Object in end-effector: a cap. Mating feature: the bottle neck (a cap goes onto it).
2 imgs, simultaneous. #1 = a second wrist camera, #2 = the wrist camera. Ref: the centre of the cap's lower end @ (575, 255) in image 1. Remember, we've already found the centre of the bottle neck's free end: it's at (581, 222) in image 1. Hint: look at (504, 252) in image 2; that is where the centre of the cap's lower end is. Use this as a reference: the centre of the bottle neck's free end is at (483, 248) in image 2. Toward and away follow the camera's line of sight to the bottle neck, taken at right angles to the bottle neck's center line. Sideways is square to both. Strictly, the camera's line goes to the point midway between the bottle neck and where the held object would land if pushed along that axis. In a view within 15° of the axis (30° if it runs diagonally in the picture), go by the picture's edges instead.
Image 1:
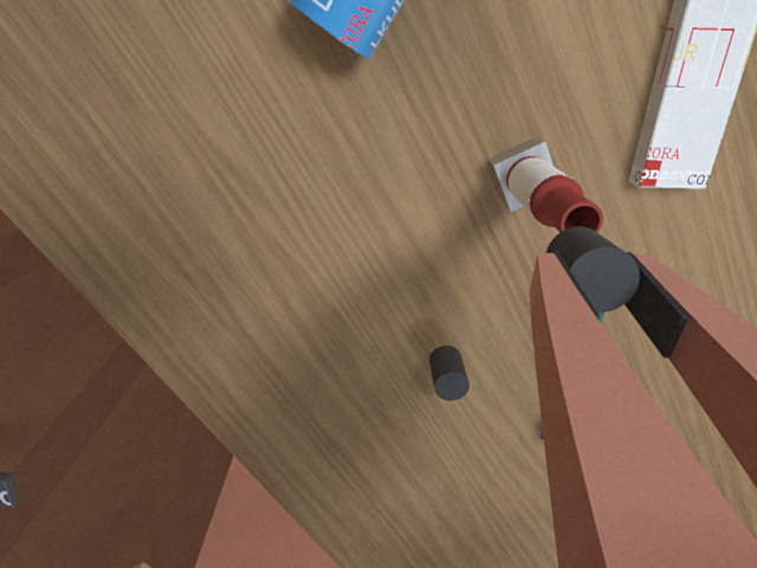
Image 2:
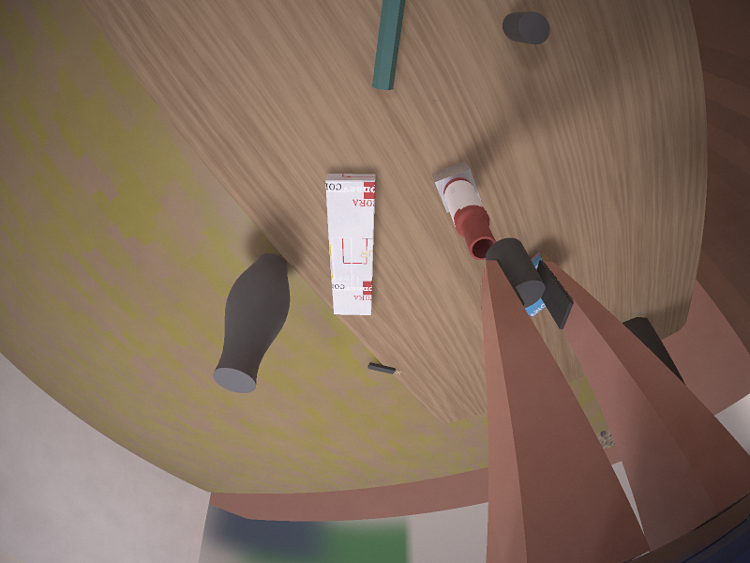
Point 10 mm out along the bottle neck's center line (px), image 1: (595, 233)
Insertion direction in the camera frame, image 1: [-0.01, -0.43, 0.90]
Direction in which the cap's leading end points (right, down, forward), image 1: [0.10, -0.32, 0.94]
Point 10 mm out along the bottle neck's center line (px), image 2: (489, 262)
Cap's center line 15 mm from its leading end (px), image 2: (517, 279)
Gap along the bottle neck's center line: 11 mm
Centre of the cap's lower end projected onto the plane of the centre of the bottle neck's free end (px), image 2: (496, 237)
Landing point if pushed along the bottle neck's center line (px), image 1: (561, 241)

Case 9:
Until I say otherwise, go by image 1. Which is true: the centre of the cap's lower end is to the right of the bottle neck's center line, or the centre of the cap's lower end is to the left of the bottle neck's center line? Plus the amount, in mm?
5 mm left

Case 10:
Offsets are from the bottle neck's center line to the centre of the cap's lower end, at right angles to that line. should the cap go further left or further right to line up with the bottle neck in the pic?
further right

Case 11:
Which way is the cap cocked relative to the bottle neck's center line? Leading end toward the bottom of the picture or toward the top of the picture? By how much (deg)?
7° down

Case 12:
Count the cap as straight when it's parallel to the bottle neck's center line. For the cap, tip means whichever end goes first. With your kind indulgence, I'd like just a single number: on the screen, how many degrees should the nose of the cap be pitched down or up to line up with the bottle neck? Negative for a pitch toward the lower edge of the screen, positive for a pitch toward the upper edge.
+7°

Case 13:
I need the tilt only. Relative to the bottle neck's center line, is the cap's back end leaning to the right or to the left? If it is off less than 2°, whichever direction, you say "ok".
Left

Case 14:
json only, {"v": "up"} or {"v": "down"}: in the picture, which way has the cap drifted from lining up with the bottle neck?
{"v": "down"}

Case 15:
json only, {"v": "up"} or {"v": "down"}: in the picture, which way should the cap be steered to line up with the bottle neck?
{"v": "up"}
